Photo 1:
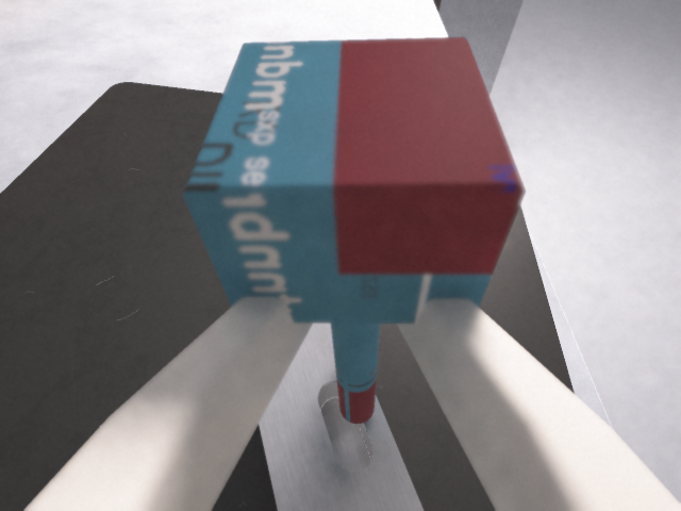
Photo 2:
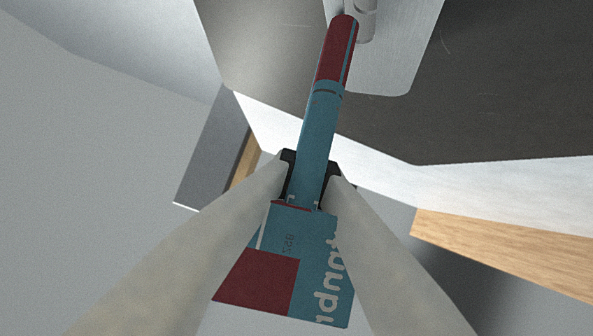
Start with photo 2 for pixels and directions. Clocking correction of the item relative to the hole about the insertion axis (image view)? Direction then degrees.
CCW 20.9 deg
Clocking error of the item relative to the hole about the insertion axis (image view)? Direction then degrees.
CW 20.9 deg
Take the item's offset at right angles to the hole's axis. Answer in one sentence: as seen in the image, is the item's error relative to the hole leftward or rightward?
Its error is leftward.
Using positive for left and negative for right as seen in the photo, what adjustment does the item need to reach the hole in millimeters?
-8 mm
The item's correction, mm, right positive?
8 mm
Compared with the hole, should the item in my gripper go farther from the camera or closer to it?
It should go closer to the camera.
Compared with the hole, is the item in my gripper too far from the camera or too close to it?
It's too far from the camera.
